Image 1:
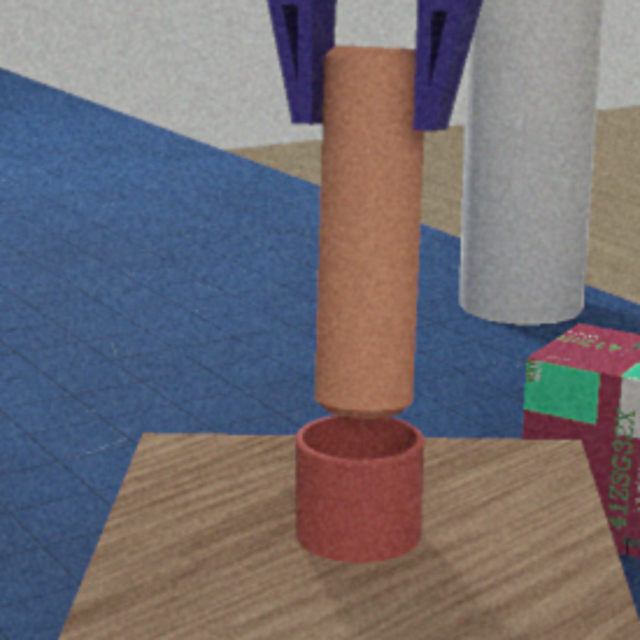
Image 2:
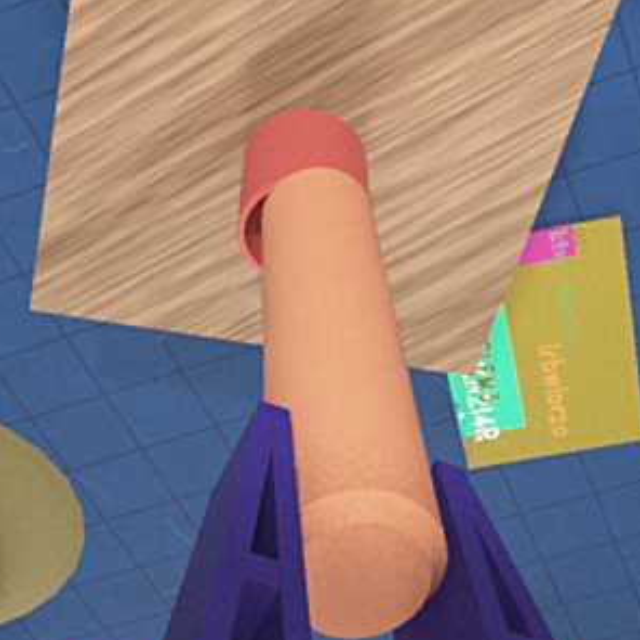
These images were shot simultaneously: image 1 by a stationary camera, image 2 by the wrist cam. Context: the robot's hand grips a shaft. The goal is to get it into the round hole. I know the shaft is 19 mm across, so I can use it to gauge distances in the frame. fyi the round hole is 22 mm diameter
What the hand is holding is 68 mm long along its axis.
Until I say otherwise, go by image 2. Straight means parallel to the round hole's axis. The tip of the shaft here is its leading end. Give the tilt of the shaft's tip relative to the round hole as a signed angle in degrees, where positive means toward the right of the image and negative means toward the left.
-3°
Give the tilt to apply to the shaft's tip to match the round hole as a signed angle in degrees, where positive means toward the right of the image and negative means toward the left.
+3°
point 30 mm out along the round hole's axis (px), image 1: [361, 285]
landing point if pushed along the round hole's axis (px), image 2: [316, 200]
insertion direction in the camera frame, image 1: [-0.02, 0.93, 0.37]
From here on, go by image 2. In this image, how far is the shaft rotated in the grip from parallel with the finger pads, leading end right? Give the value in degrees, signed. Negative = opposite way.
0
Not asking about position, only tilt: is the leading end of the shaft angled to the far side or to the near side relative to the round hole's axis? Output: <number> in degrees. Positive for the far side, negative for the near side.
8
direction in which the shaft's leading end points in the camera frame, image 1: [-0.04, 0.97, 0.22]
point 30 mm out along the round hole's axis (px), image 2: [304, 373]
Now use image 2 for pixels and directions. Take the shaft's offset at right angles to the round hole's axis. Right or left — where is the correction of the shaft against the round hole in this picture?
Left
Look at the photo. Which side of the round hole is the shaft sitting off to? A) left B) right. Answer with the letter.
B
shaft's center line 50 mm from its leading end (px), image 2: [342, 439]
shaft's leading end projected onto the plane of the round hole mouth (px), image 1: [363, 422]
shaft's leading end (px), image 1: [363, 409]
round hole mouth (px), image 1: [360, 436]
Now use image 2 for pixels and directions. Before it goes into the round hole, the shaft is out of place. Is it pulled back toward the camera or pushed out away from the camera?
Pulled back
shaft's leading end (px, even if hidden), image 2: [316, 211]
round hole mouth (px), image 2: [304, 233]
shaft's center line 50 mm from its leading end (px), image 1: [372, 148]
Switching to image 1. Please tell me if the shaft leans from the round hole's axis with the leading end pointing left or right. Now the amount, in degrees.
left, 1°
